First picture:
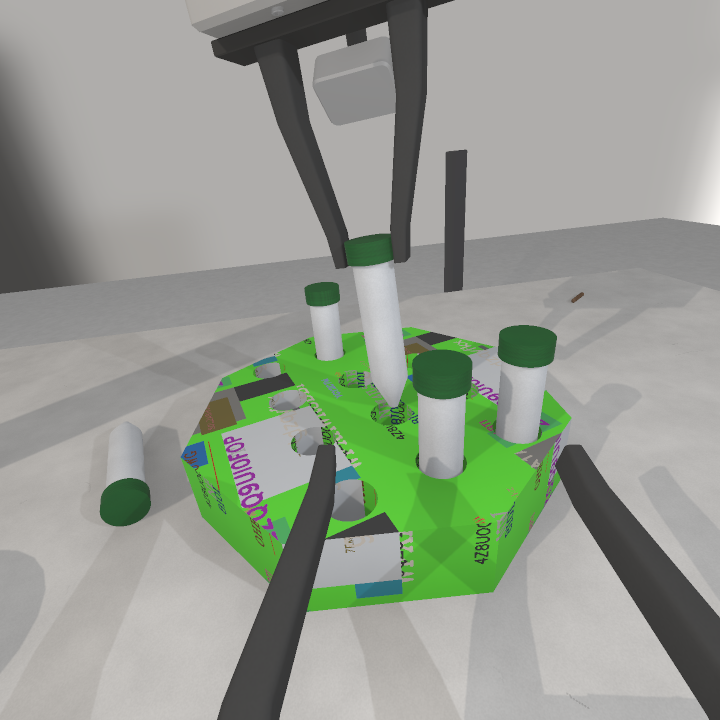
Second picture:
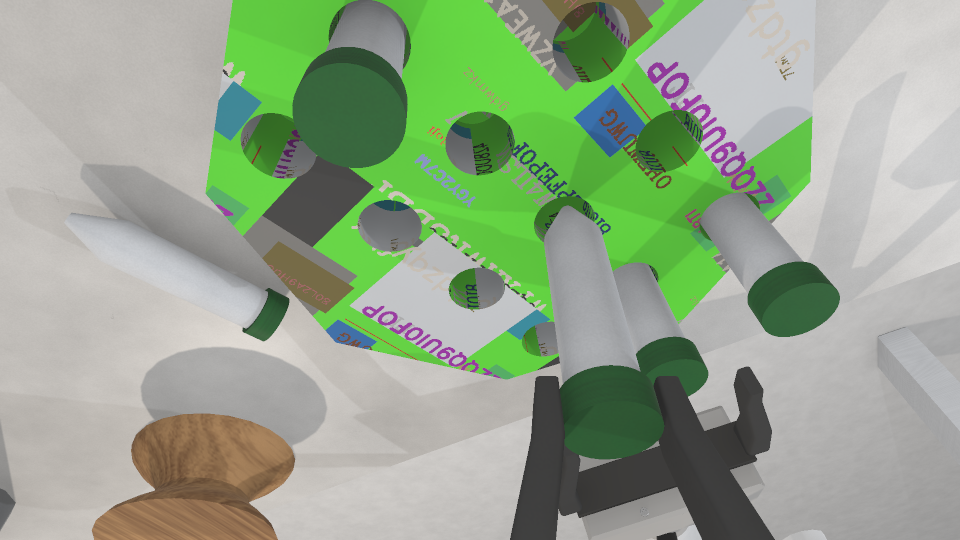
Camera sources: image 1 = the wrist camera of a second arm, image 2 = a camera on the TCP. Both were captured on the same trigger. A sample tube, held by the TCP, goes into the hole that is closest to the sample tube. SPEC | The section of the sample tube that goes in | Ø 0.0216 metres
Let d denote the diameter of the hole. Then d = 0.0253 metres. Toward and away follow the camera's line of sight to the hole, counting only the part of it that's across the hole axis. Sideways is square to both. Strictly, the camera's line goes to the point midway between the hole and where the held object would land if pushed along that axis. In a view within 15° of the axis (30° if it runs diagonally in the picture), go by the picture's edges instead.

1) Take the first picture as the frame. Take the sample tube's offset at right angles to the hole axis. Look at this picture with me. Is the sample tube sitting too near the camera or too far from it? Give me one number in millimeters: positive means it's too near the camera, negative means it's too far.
-6.2 mm
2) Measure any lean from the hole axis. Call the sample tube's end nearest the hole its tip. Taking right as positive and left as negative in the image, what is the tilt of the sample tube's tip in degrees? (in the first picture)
4.7°
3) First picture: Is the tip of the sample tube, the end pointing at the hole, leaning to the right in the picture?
Yes
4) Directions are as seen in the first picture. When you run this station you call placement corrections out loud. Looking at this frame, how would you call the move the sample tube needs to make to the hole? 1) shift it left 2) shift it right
1
